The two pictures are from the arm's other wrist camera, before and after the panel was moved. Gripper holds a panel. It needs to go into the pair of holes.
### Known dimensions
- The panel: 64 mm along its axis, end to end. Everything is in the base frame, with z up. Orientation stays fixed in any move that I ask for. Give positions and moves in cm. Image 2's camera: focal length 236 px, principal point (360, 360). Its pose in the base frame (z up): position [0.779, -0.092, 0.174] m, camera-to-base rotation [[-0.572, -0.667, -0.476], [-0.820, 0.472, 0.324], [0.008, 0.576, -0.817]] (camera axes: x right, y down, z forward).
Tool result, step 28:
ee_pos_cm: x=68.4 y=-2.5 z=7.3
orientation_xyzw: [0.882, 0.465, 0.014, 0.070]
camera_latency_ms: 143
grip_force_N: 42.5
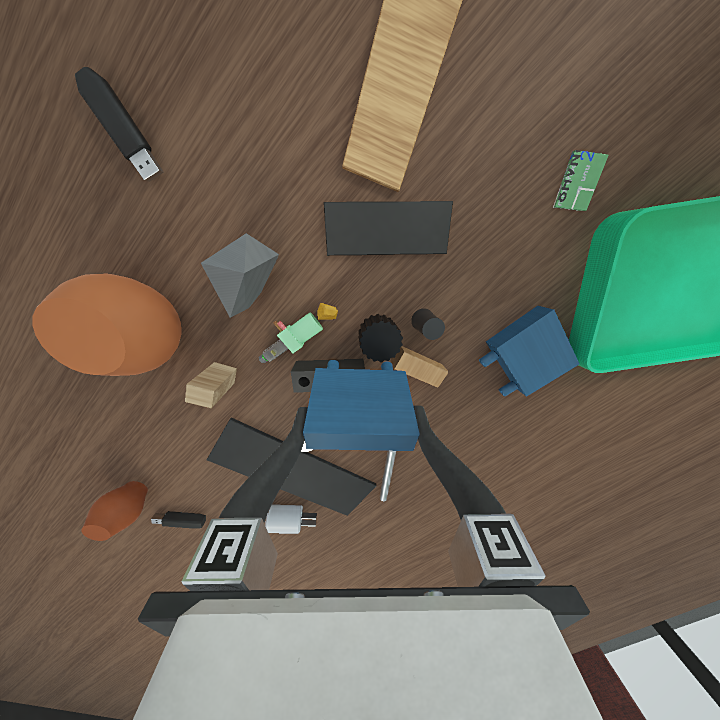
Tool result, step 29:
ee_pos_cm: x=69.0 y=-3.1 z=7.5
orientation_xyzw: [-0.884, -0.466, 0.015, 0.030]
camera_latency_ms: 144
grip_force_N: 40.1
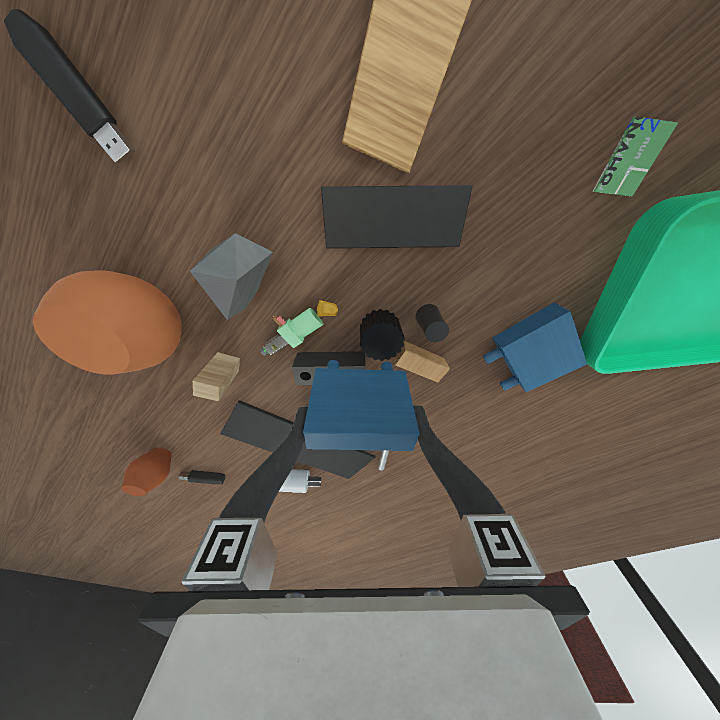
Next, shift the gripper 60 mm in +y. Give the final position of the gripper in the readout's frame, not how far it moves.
x=69.0 y=2.9 z=7.5
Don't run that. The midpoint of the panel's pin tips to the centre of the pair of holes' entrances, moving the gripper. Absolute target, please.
x=68.9 y=0.0 z=6.6
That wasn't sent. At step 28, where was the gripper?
x=68.4 y=-2.5 z=7.3
